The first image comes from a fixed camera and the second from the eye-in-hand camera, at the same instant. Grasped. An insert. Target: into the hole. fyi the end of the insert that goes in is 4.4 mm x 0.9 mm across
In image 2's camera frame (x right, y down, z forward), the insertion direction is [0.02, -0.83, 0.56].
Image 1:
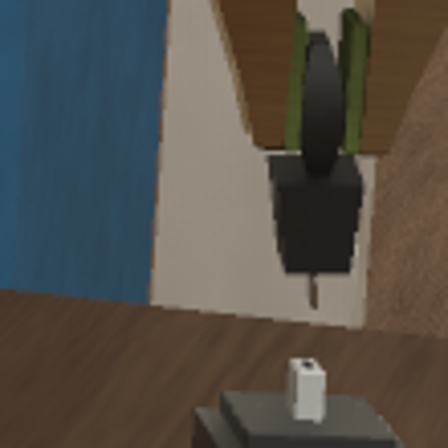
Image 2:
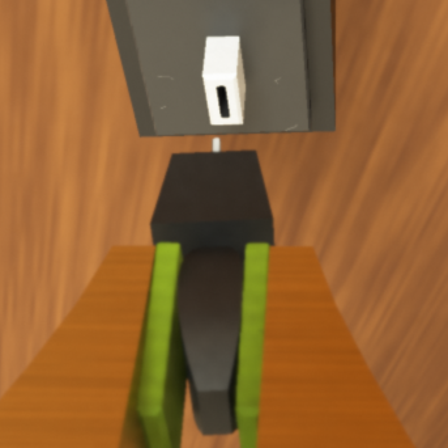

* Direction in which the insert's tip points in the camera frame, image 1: [-0.10, 0.89, 0.44]
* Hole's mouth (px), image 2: (223, 102)
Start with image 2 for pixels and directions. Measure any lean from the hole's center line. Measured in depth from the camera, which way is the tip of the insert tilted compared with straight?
Away from the camera
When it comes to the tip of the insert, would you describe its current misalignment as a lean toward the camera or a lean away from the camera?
Away
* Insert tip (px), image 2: (217, 155)
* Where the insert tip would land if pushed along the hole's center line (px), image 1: (308, 364)
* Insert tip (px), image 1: (312, 303)
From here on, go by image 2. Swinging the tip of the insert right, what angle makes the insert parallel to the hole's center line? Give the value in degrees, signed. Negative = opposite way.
2.7
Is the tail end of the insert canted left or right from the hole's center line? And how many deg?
Right, 2.7°
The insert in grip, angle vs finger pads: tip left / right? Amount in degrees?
Left, 4.0°
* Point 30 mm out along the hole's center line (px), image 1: (323, 143)
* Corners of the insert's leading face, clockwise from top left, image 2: (212, 137), (220, 137), (223, 171), (215, 172)
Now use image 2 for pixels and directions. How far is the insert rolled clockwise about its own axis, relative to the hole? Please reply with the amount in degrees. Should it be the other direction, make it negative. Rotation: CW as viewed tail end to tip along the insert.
2.5
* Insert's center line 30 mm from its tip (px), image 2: (215, 352)
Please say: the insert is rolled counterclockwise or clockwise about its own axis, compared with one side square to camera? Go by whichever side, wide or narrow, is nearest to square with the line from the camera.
Counterclockwise
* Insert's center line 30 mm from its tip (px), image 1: (317, 89)
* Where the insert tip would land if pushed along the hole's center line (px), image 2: (222, 102)
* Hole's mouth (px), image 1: (307, 364)
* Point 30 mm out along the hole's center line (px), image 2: (204, 313)
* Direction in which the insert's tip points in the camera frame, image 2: [-0.05, -0.72, 0.69]
